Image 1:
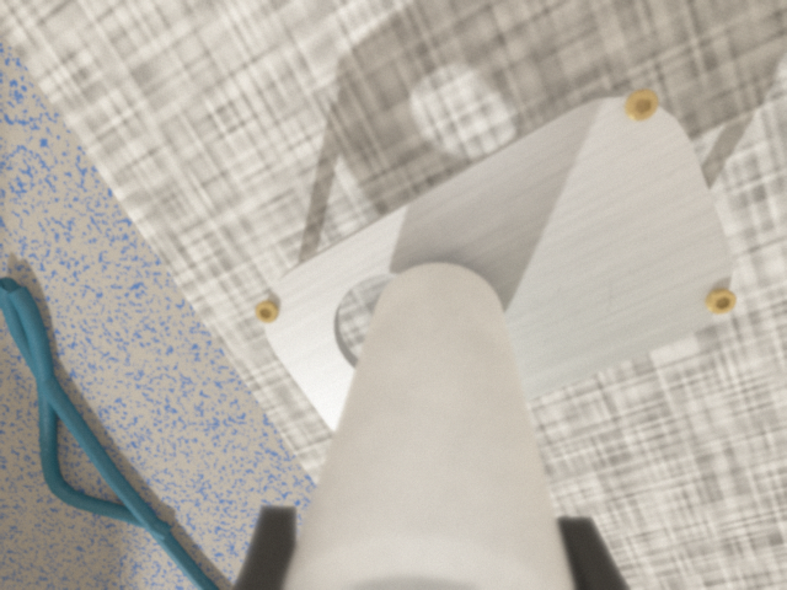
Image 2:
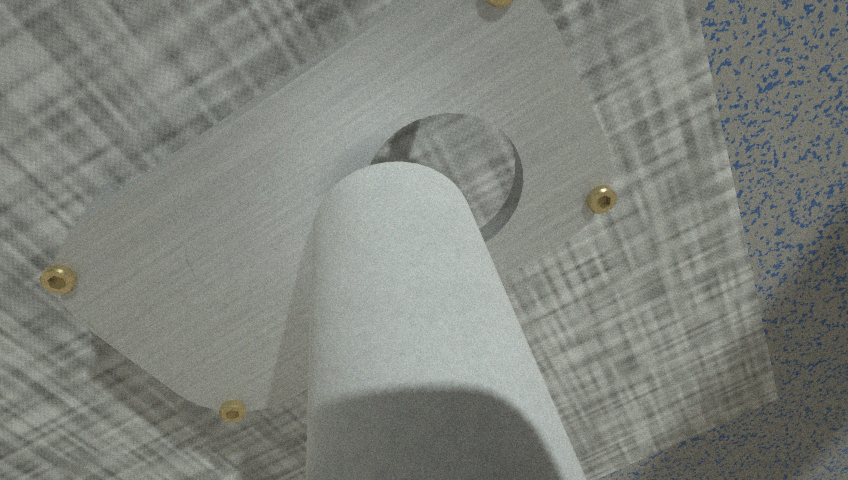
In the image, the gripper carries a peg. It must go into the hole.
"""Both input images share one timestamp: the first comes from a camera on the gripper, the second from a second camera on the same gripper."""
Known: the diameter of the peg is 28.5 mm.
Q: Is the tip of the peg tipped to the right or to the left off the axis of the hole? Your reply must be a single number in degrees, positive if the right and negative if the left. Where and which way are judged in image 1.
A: -1

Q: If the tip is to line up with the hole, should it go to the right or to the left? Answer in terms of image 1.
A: Left

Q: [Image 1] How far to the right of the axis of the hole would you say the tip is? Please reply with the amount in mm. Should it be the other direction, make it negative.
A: 9.4

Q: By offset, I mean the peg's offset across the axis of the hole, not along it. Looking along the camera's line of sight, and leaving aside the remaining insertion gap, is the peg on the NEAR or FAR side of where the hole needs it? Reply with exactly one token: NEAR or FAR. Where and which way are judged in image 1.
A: NEAR

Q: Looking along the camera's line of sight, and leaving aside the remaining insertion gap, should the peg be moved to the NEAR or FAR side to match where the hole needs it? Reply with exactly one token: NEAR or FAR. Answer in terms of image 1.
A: FAR
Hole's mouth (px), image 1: (394, 332)
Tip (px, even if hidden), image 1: (438, 320)
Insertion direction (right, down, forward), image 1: [0.11, -0.38, 0.92]
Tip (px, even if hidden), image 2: (392, 228)
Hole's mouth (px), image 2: (445, 190)
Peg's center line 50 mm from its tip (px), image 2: (438, 468)
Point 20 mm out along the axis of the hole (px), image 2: (469, 251)
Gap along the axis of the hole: 3.2 mm
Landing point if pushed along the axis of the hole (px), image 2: (390, 219)
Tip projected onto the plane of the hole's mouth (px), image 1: (438, 314)
